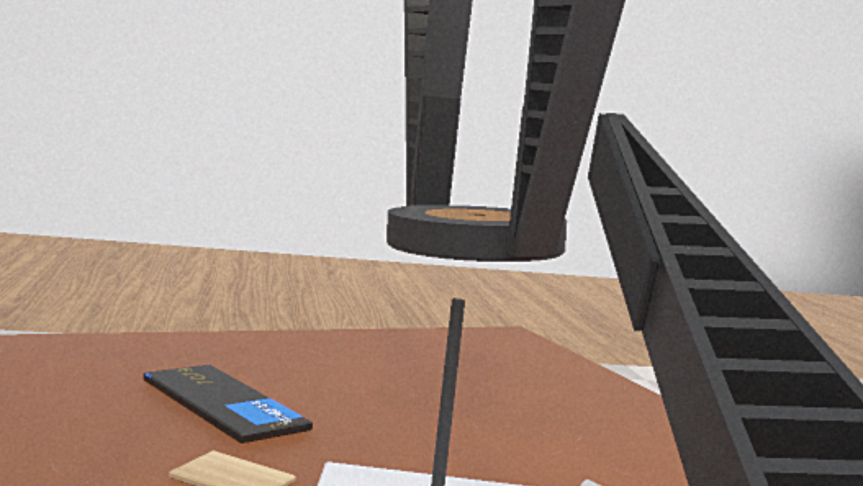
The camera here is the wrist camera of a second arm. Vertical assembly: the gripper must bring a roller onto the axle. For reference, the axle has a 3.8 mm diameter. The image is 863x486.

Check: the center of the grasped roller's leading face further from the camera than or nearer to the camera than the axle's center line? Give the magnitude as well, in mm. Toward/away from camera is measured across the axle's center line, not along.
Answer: Further, 2.0 mm
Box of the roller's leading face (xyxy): [386, 235, 565, 262]
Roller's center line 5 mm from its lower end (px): [476, 229]
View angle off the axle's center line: 78°

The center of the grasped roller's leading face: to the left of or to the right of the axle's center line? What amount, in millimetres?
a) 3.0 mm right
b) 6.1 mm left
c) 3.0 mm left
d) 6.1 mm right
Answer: a

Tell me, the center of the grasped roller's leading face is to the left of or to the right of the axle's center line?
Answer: Right
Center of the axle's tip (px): [458, 299]
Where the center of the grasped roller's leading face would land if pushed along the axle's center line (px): [469, 299]
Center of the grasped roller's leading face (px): [475, 248]

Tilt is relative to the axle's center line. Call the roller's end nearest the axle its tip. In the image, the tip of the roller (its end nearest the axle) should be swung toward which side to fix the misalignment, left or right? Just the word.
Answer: left
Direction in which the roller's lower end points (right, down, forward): [-0.05, 1.00, 0.01]

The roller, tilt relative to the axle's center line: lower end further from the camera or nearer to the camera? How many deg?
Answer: Nearer, 1°
